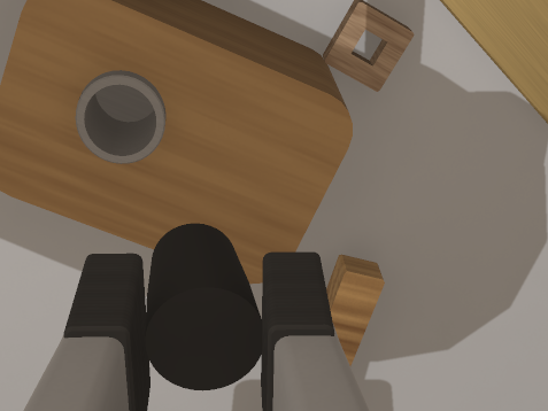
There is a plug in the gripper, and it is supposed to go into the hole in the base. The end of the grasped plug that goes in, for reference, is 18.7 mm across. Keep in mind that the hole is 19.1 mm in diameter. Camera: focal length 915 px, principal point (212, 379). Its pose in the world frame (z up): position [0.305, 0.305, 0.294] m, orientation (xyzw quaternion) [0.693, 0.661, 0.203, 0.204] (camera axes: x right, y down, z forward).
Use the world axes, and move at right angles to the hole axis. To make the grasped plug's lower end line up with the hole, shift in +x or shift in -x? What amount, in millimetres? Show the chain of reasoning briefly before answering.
Move right ≈ -19.9 mm, along [0.19, 0.98, 0.00]
Move away from the camera ≈ 0.9 mm, along [0.98, -0.19, 0.00]
x: -19.9 × 0.19 + 0.9 × 0.98 = -2.9 mm
Final answer: 2.9 mm -x

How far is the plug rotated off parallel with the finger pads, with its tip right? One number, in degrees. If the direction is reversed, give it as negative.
-5

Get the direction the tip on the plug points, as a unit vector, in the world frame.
[0.00, -0.07, -1.00]

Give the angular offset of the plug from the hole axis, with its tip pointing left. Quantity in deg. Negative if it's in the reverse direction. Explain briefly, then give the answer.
Tip at (194, 262)
20 mm back along its center line: (201, 313)
If it were straight, that would be at (193, 313)
The difference has a component of 7.8 px right
At about 5.75 px/mm, that's 7.8 / 5.75 = 1.4 mm
Its back end leans asin(1.4 / 20) = 4° that way, so its tip points left
Final answer: 4

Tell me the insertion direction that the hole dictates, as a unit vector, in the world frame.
[0.00, 0.00, -1.00]

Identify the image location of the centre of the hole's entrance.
(120, 121)

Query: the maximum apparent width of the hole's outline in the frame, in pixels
74

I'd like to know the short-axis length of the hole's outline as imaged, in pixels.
69

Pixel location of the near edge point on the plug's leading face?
(200, 223)

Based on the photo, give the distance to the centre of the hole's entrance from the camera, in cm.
25.2 cm

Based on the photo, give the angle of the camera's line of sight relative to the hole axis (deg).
18

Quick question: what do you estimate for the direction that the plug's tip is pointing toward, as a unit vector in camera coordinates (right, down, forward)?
[-0.08, -0.55, 0.83]

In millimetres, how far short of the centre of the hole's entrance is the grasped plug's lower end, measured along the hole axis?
80.5 mm

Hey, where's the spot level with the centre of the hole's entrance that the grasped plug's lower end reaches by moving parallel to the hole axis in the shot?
(195, 128)
